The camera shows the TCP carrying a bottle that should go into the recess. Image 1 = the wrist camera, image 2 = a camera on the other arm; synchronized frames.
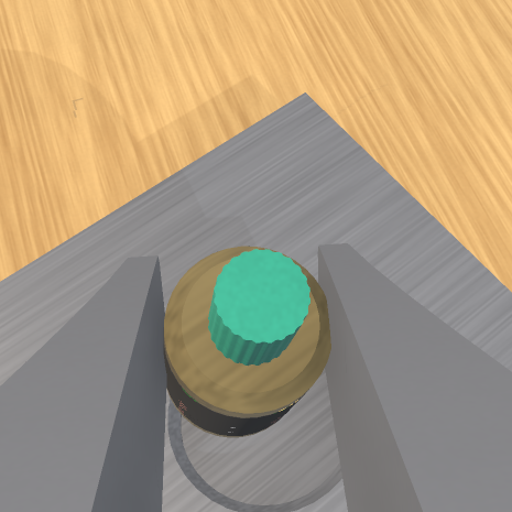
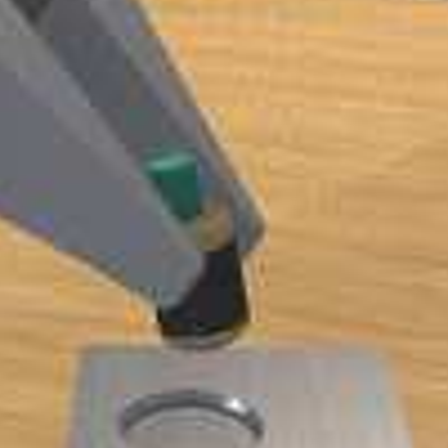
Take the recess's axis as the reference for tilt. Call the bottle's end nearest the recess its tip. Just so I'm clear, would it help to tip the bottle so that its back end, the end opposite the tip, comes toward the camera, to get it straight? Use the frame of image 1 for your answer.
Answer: No

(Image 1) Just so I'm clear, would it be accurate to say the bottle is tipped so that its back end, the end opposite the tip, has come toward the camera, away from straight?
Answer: Yes

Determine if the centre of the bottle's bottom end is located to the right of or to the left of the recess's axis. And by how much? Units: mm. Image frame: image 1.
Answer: left, 4.8 mm

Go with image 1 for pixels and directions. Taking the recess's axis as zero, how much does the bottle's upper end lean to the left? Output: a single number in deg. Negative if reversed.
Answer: -6

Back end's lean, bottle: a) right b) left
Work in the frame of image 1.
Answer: a

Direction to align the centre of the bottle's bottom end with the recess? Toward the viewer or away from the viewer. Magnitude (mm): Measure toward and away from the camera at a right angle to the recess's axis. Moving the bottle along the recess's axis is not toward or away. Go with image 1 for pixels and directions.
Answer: toward, 0.4 mm
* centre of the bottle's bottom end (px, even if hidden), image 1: [232, 368]
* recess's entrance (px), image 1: [265, 413]
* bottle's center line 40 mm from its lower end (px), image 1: [262, 296]
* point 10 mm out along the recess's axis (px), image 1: [265, 393]
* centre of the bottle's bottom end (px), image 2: [207, 334]
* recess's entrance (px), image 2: [191, 425]
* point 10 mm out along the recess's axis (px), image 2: [192, 385]
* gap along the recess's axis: 20.8 mm
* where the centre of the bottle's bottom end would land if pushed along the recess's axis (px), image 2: [204, 417]
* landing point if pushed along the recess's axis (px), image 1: [237, 412]
